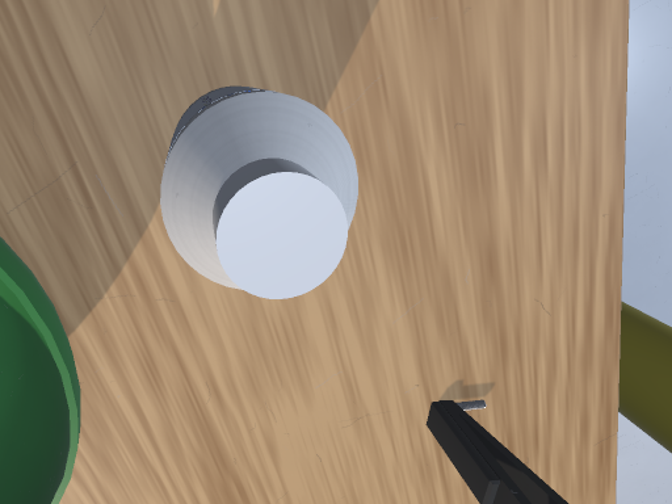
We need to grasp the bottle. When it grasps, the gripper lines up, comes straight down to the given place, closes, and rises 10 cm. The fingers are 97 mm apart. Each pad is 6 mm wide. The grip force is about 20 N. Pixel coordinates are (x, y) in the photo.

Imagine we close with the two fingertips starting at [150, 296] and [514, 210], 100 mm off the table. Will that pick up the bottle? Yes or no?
No
